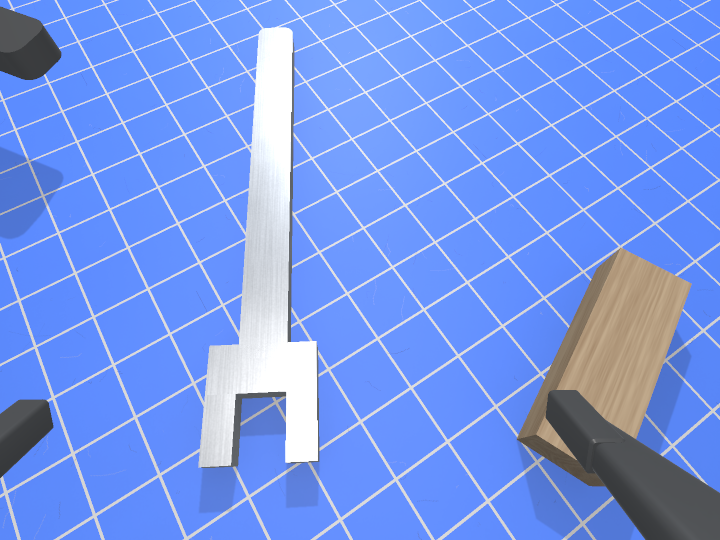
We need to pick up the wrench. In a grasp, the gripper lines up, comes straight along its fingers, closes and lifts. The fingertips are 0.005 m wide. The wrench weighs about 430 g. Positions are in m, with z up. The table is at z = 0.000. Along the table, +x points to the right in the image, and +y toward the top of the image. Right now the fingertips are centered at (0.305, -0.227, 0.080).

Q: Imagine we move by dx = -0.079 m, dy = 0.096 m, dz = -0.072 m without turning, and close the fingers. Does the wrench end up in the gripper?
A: No

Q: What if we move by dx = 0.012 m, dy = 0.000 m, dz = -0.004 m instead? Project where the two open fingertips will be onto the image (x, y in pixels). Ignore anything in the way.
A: (119, 416) and (590, 407)

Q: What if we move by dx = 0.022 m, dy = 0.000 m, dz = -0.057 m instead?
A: (220, 436) and (542, 430)

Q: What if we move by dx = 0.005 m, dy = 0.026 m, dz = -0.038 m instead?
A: (162, 343) and (500, 338)
